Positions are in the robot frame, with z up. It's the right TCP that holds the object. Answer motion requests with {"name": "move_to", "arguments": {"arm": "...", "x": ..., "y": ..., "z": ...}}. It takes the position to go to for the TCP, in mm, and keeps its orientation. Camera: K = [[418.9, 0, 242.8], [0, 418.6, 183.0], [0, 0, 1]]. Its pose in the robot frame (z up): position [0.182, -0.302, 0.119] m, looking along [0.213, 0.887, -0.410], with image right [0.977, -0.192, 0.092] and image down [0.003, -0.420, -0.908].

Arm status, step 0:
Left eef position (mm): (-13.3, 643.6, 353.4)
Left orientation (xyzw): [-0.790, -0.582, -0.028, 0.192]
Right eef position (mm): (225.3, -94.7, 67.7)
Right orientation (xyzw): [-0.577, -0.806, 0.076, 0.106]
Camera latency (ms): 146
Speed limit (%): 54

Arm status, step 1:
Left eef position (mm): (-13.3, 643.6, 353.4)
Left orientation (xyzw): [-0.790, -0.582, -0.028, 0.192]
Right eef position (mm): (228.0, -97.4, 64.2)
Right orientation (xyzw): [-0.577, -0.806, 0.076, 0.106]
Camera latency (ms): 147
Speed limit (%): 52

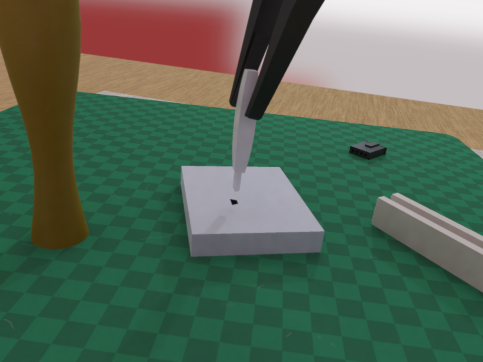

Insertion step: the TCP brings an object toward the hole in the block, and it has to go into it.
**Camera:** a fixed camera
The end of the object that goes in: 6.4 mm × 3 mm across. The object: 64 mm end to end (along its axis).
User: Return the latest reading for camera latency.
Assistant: 147 ms
